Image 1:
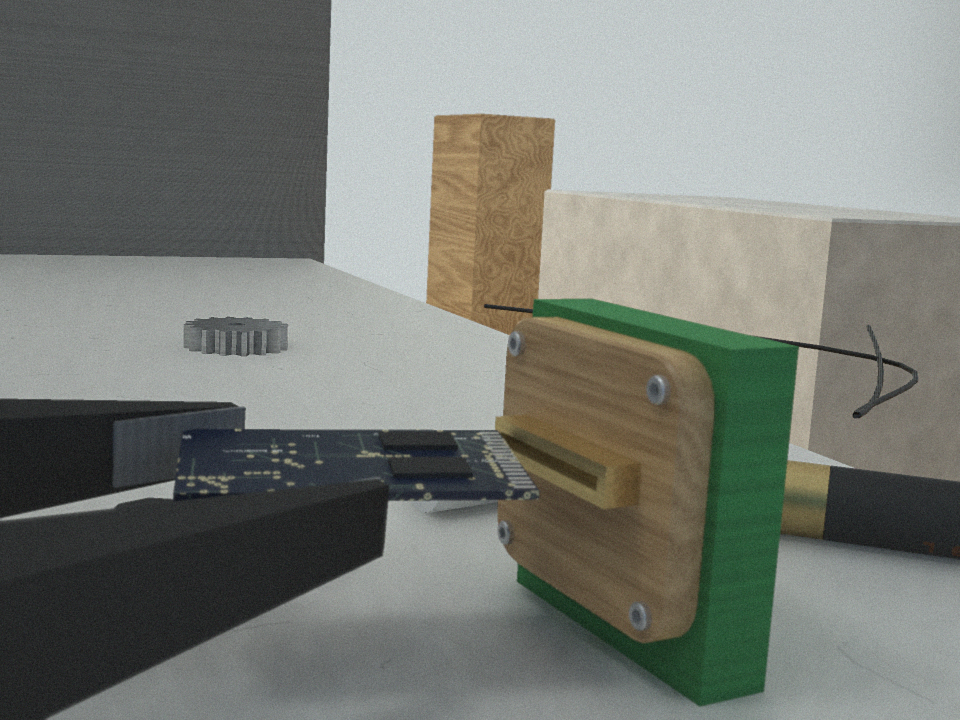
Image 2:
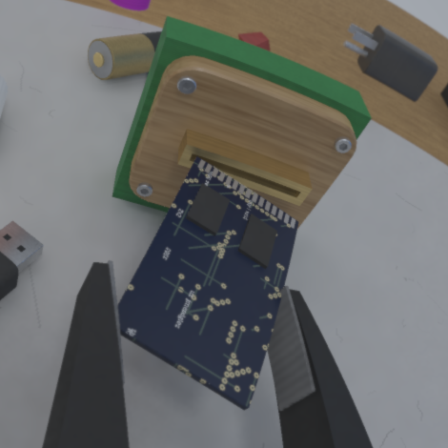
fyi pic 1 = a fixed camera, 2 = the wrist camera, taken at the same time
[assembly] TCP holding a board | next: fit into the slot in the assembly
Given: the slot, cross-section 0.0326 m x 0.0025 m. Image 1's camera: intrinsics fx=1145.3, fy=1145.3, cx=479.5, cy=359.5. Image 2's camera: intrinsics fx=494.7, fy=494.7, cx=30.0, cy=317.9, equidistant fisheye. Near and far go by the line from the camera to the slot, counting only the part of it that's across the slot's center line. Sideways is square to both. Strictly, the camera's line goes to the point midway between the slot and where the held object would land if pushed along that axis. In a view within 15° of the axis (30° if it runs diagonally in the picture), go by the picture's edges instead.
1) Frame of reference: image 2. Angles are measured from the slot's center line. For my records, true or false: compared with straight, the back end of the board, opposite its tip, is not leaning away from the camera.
True
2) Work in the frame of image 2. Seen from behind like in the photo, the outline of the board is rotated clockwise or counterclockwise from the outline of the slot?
clockwise
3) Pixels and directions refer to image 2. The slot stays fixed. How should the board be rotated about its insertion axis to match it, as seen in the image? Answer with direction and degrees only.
counterclockwise 4 degrees
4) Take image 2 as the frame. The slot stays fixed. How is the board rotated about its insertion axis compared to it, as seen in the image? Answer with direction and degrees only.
clockwise 4 degrees
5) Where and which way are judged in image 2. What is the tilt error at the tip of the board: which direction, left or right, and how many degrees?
Right, 14°
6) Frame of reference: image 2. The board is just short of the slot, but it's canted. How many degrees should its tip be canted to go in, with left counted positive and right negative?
+14°
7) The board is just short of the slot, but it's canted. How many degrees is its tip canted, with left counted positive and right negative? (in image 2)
-14°
